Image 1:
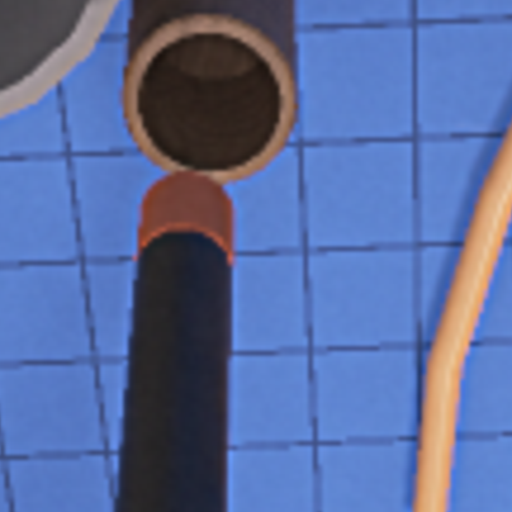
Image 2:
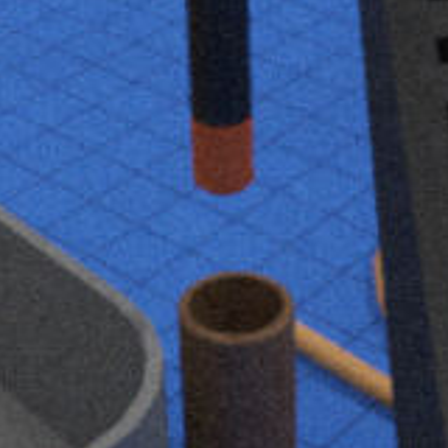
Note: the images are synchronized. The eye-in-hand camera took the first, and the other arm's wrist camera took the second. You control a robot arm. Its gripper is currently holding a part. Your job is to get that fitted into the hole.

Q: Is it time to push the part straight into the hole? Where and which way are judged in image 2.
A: Yes. It's lined up and straight, so guide it straight in.
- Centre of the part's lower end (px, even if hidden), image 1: [187, 210]
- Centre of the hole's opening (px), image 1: [209, 103]
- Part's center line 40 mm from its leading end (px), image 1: [174, 443]
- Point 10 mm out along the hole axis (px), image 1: [207, 149]
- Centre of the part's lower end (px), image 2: [223, 182]
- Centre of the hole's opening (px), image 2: [235, 304]
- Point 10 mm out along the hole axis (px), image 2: [234, 249]
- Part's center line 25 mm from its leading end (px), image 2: [218, 32]
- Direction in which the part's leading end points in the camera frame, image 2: [0.04, 0.92, 0.39]
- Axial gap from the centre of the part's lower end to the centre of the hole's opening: 22.7 mm
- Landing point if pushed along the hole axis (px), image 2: [228, 309]
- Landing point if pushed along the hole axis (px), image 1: [193, 103]
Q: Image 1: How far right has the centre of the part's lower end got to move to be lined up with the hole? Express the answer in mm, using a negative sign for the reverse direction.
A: +1.7
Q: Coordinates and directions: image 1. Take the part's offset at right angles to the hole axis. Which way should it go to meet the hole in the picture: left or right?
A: Right
